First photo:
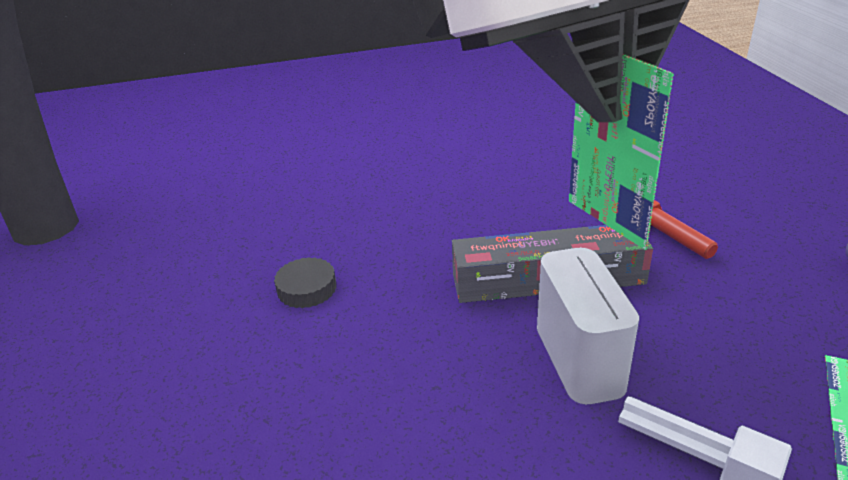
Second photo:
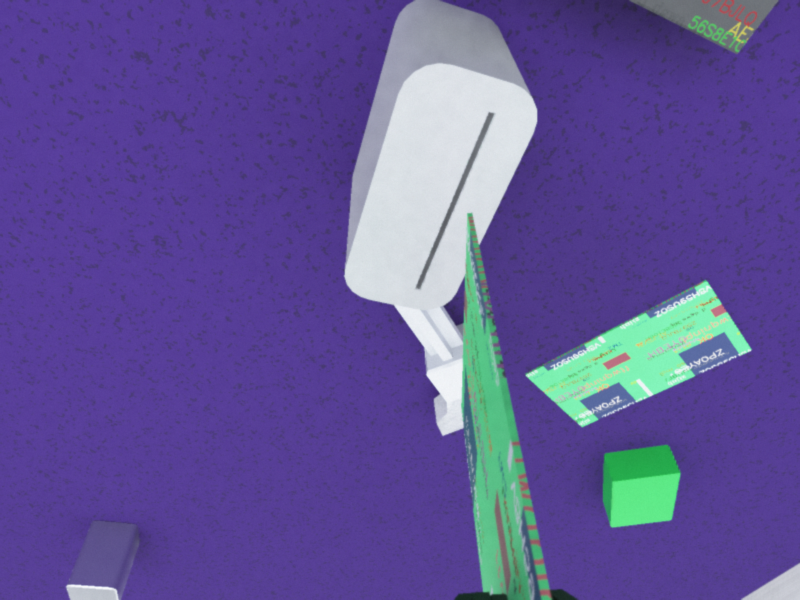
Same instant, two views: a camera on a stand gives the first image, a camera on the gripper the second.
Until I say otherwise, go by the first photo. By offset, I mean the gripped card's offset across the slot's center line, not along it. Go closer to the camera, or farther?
Farther.

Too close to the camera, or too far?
Too close.

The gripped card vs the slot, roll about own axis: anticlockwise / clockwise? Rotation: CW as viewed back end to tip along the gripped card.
anticlockwise

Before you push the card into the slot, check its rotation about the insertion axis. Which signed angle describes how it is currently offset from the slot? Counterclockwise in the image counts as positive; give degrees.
+20°

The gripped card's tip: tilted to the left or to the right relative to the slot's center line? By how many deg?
1 degree right
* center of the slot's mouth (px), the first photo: [596, 285]
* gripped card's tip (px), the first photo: [605, 224]
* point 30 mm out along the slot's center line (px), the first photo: [602, 239]
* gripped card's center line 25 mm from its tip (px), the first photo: [610, 180]
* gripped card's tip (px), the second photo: [465, 324]
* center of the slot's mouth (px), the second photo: [450, 211]
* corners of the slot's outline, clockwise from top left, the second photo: [487, 116], [493, 117], [420, 287], [416, 286]
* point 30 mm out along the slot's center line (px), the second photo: [462, 287]
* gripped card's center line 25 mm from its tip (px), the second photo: [480, 423]
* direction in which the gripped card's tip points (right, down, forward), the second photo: [-0.02, -0.66, 0.75]
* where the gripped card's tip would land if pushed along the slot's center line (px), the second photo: [449, 215]
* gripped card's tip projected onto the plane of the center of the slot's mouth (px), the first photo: [597, 286]

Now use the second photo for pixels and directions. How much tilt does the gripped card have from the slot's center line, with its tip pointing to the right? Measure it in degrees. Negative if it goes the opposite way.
0
